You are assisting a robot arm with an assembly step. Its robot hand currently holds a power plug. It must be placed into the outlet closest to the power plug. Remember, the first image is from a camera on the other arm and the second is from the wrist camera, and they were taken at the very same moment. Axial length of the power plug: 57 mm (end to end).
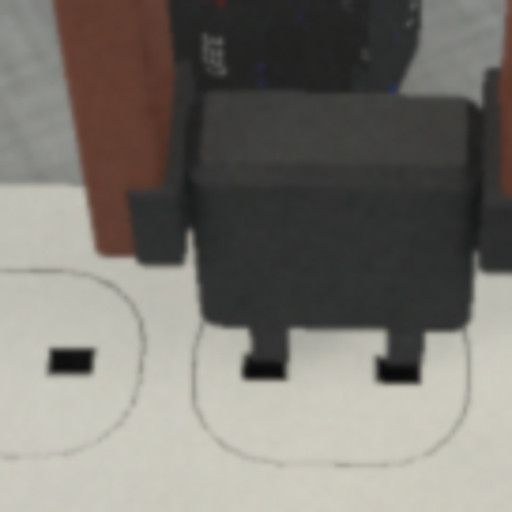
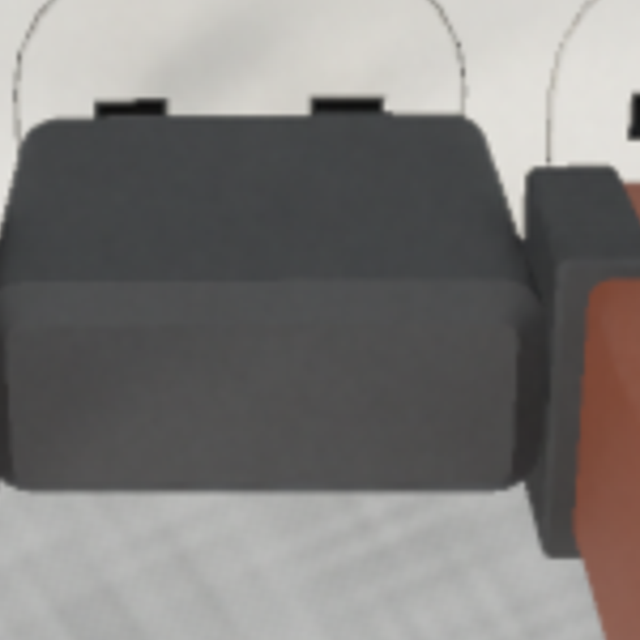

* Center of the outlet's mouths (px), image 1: (331, 368)
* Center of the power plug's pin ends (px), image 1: (337, 354)
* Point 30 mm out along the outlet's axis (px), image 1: (329, 267)
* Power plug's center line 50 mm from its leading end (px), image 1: (334, 158)
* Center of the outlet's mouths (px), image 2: (238, 122)
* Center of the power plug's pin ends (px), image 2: (249, 130)
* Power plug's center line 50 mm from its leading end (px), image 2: (258, 363)
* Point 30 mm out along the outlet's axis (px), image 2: (242, 260)
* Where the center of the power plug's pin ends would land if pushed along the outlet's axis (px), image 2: (249, 116)
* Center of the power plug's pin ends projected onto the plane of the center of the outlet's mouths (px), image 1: (338, 365)
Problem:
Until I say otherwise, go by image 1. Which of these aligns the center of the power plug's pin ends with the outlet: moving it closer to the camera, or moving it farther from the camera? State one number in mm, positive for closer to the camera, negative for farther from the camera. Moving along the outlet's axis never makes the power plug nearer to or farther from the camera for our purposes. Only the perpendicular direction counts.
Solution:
1
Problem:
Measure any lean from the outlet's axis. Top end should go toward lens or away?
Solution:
toward
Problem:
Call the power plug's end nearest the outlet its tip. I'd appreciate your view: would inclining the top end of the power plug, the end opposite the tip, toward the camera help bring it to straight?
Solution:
Yes
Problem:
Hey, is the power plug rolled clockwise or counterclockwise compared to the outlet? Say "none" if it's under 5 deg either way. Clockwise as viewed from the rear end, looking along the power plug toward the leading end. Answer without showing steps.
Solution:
none
